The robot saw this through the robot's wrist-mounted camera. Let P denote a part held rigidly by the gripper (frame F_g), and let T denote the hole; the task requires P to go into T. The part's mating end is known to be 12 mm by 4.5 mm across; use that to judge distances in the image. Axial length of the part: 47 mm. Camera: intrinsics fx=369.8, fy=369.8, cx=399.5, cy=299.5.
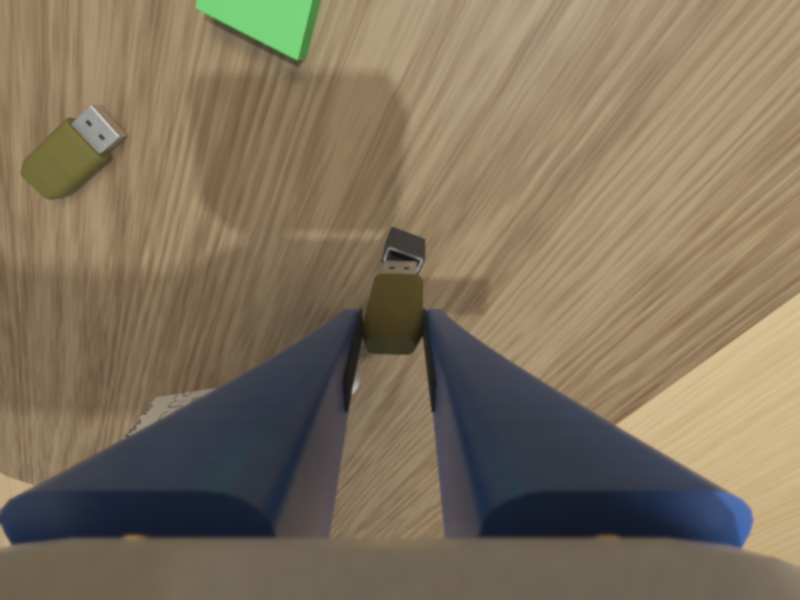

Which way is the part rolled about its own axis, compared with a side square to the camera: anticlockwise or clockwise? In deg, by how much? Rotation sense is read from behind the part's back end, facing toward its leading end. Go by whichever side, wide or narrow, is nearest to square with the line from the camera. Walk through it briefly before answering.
Across its leading end, its midline runs from (384, 266) to (416, 266)
Square to the camera, that would run from (384, 264) to (416, 268)
So it's rolled about 7° anticlockwise
Answer: Anticlockwise, 7°
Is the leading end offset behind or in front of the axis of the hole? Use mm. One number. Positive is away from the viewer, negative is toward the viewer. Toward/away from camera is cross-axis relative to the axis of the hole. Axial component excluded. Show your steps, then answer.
Leading end at (400, 266), hole at (403, 260)
Gap along the axis ≈ 4.4 mm
Pushed straight in, it lands at (401, 261)
Its miss has a component of 1.1 px away from the viewer
Scale that way ≈ 2.37 px/mm
Offset = 1.1 / 2.37 = 0.5 mm
Answer: +0.5
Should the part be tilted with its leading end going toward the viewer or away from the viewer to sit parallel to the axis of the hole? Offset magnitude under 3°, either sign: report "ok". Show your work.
If it were straight, the part would be seen about 28° from end-on
It's seen about 27° from end-on
Its back end leans 28 - 27 = 1° toward the viewer, so its leading end points away from the viewer
Answer: ok
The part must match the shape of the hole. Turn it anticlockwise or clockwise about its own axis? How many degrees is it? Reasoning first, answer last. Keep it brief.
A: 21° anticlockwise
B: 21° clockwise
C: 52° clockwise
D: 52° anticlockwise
Across its leading end, its midline runs from (384, 266) to (416, 266)
Matched to the hole, that would run from (385, 261) to (415, 271)
So it's rolled about 21° anticlockwise
Answer: B
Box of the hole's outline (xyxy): [384, 248, 421, 271]
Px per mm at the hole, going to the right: 2.6
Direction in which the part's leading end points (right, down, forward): [0.06, -0.52, 0.85]
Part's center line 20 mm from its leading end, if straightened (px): (396, 295)
